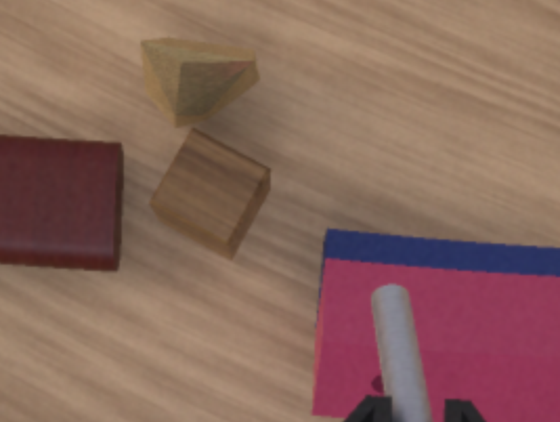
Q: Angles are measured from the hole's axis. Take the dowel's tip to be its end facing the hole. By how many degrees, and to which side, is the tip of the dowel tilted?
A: 6° to the left

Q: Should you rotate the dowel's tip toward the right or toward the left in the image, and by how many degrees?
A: Toward the right, 6°

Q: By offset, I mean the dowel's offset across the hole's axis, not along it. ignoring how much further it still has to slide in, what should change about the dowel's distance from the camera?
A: make it farther
